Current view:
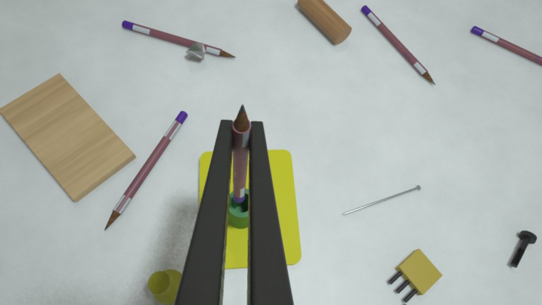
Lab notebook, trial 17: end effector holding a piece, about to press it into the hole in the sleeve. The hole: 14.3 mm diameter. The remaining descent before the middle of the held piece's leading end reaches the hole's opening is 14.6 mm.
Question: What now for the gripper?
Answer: It's lined up and straight, so slide it straight in.
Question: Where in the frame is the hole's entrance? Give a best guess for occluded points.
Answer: (241, 202)
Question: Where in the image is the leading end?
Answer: (238, 197)
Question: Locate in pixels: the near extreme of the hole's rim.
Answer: (241, 212)
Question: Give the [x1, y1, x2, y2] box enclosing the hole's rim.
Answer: [231, 192, 252, 212]
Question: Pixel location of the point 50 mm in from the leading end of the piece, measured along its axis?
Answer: (240, 169)
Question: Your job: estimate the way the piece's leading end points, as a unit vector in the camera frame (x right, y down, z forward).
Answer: [-0.10, 0.41, 0.91]
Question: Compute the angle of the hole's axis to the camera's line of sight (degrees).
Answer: 16°
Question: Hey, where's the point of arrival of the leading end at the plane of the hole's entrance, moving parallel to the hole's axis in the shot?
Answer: (238, 203)
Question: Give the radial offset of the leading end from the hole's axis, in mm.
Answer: 2.4 mm
